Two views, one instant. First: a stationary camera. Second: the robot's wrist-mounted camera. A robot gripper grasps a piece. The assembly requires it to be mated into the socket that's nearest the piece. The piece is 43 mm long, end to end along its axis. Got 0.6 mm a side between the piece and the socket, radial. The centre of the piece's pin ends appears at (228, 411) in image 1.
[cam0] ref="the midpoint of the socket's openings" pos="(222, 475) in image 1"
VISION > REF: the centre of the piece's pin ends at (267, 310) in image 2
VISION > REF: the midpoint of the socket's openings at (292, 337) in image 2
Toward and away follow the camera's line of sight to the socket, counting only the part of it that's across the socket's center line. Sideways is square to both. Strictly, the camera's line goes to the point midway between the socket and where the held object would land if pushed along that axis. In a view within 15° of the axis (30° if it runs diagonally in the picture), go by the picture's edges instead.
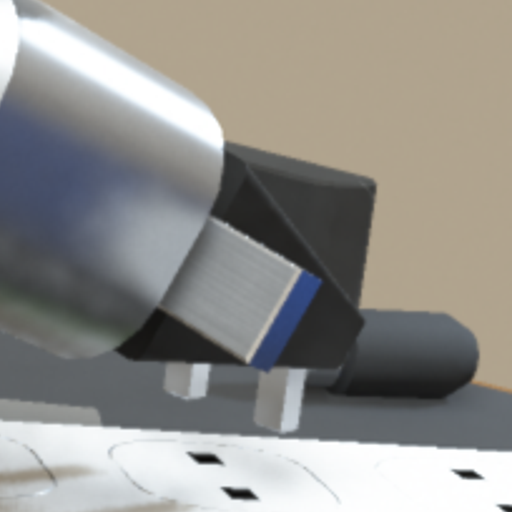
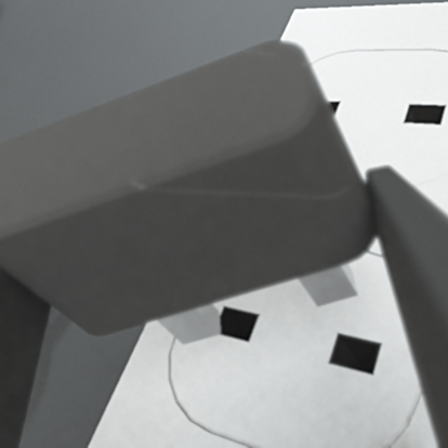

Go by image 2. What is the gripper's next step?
Twist the piece 29 degrees clockwise, as seen from its upper end. Then guide it straight in.
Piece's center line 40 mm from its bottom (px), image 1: (260, 176)
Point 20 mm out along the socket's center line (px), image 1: (237, 360)
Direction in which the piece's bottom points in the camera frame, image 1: [-0.12, 0.96, 0.24]
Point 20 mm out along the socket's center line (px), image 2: (246, 280)
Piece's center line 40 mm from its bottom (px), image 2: (140, 153)
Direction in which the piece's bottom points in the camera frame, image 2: [0.38, 0.63, 0.67]
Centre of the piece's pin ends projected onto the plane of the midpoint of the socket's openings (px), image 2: (292, 340)
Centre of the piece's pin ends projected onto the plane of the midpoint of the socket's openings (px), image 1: (219, 475)

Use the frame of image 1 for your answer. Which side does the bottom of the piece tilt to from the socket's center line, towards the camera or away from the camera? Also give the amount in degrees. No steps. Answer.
0 degrees
